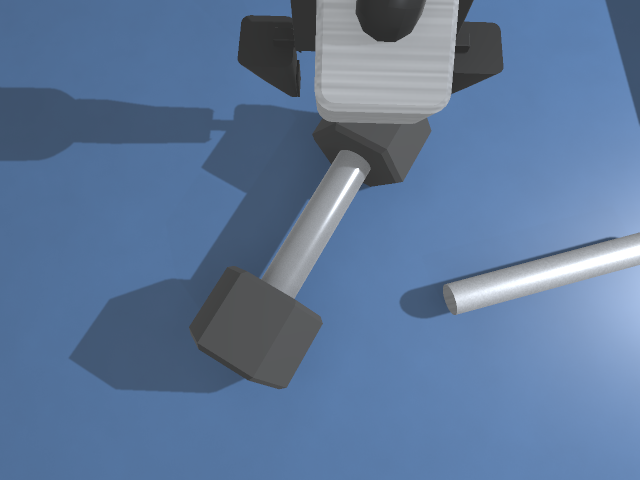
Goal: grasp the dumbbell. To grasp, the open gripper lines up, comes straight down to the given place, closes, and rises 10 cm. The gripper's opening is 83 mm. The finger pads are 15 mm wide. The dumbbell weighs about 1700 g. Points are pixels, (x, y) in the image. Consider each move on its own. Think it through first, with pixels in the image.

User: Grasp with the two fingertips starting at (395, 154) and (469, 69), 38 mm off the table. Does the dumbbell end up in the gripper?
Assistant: Way in: a finger hits the dumbbell at (395, 134).
Answer: No.

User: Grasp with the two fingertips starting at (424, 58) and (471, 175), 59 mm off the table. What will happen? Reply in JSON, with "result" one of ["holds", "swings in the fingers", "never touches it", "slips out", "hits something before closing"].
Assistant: Way in: clear.
Between the pads: nothing. They close 5 mm to the side of it.
Answer: {"result": "never touches it"}
